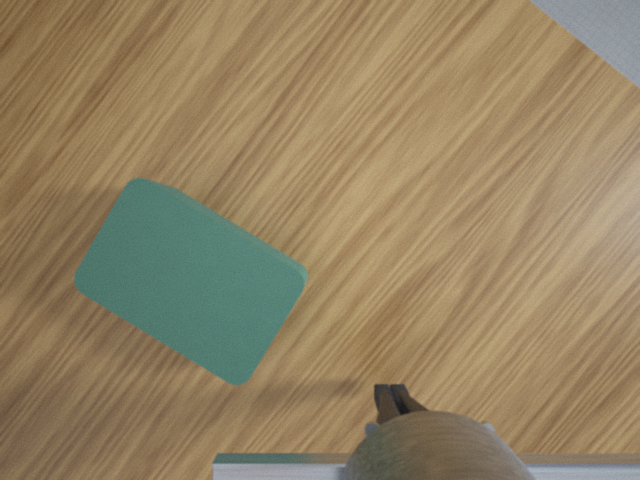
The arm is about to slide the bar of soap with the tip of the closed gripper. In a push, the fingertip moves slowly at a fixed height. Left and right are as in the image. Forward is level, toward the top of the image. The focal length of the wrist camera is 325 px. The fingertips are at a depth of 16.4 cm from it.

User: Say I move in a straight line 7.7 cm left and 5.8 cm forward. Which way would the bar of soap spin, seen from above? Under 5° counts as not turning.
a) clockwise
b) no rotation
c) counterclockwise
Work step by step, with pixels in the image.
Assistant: The push goes from [389, 391] to [237, 275].
In the image, it goes mostly left.
The center of mass is at [199, 277].
The push's line passes above the center of mass.
Pushing left, above the center of mass, turns it counterclockwise.
Answer: c
